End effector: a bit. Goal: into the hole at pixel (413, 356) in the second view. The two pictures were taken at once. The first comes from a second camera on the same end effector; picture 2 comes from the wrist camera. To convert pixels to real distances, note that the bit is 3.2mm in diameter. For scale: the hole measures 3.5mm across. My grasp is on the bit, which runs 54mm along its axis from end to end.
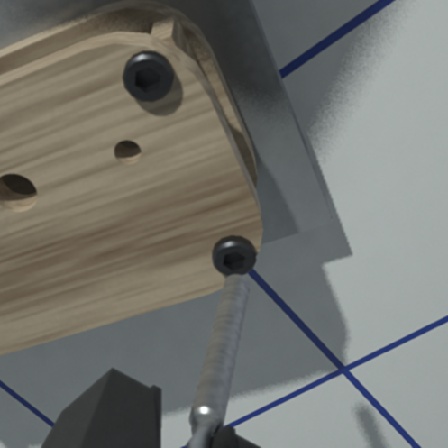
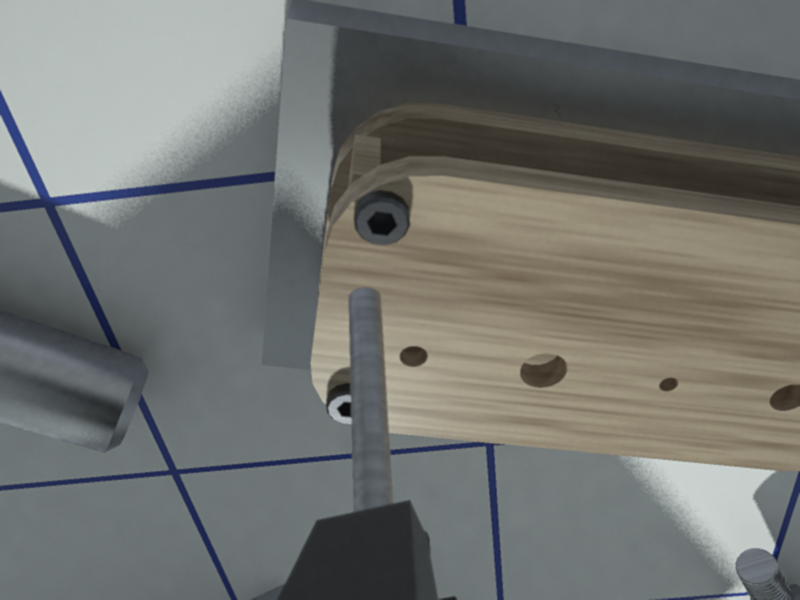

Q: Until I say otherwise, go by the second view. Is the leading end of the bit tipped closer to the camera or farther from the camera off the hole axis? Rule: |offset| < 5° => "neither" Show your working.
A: Leading end at (364, 295)
20 mm back along its center line: (372, 486)
If it were straight, that would be at (359, 456)
The difference has a component of 34.1 px farther from the camera
At about 8.24 px/mm, that's 34.1 / 8.24 = 4.1 mm
Its tail end leans asin(4.1 / 20) = 12° that way, so its leading end points closer to the camera
So: Closer
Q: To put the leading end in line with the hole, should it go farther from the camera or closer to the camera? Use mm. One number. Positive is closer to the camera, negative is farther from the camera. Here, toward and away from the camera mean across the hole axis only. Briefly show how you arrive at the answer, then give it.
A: The second view: leading end at (364, 295), hole at (413, 356)
The first view: leading end at (237, 284), hole at (127, 152)
Let g be the gap along the axis, d the offset away from the second view's camera, and s the offset to the right in the second view
s ≈ -5.2 mm
In the second view it looks -6.1 mm out along the axis: 0.68 g + 0.73 d + 0.03 s = -6.1
In the first view it looks 12.6 mm out along the axis: 0.49 g - 0.61 d + 0.62 s = 12.6
Solving: g = 10.3 mm, d = -17.7 mm
So: -17.7
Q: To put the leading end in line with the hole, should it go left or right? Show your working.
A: Leading end at (364, 295), hole at (413, 356)
Gap along the axis ≈ 10.4 mm
Pushed straight in, it lands at (366, 235)
Its miss has a component of 45.3 px left
Scale that way ≈ 8.72 px/mm
Offset = 45.3 / 8.72 = 5.2 mm
So: Right
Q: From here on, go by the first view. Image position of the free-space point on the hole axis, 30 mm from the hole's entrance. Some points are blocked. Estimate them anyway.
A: (91, 315)
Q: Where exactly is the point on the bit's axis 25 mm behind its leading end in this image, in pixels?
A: (204, 429)
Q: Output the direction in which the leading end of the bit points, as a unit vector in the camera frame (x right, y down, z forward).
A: [0.20, -0.37, 0.91]
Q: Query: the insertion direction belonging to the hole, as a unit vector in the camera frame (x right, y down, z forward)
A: [0.06, -0.51, 0.86]
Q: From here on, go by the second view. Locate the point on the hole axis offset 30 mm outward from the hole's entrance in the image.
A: (423, 579)
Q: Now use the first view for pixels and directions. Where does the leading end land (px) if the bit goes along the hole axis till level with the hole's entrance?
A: (235, 234)
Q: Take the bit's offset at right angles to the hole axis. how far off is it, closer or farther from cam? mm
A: farther, 11.3 mm
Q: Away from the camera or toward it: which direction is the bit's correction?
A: Toward the camera.
